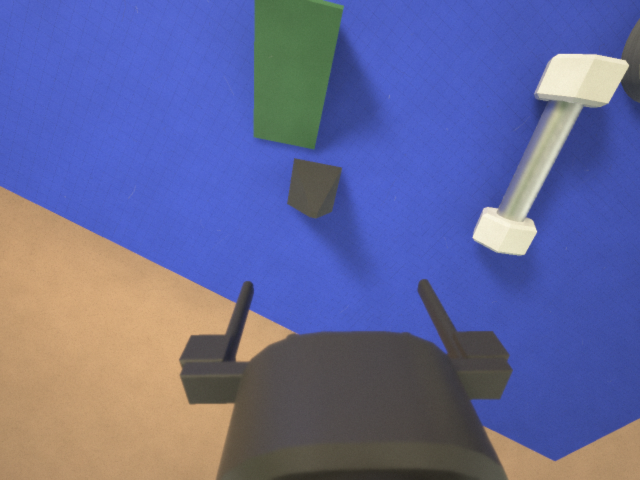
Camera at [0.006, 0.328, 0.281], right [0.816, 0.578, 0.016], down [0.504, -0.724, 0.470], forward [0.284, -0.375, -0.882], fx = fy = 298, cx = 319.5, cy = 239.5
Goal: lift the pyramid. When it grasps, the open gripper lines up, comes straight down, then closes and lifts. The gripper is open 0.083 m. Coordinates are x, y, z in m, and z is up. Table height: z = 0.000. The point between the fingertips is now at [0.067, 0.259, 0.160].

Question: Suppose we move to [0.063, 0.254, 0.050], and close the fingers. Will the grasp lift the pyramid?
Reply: Yes

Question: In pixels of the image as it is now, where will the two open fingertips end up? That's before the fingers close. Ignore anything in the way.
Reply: [270, 208] and [370, 207]

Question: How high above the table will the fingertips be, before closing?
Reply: 0.050 m
